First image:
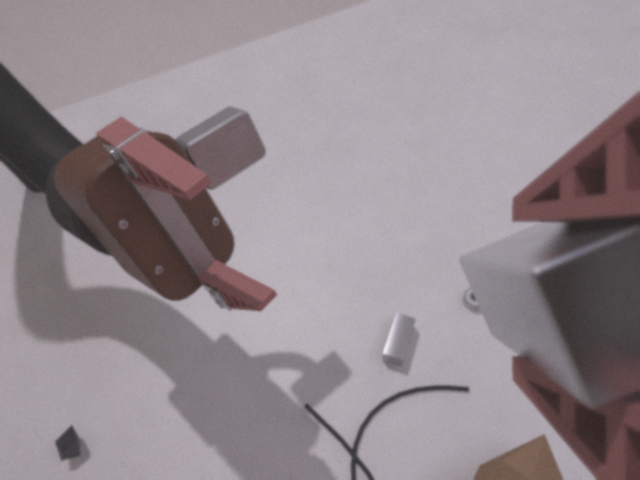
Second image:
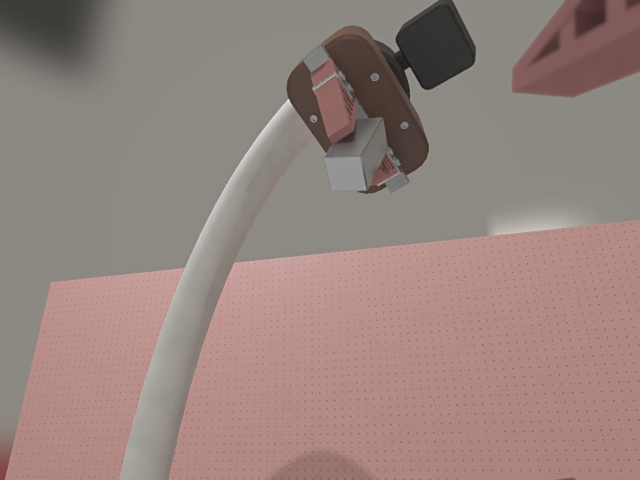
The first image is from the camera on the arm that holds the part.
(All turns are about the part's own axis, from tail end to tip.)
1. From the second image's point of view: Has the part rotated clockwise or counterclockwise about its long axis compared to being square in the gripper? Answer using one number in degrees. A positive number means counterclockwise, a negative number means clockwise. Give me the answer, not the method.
-23
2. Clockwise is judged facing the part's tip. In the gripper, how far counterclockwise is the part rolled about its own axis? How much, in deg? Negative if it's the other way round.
-23
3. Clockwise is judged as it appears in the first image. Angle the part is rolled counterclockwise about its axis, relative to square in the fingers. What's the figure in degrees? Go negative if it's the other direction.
23
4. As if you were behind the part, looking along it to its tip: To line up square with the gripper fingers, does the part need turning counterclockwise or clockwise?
Clockwise
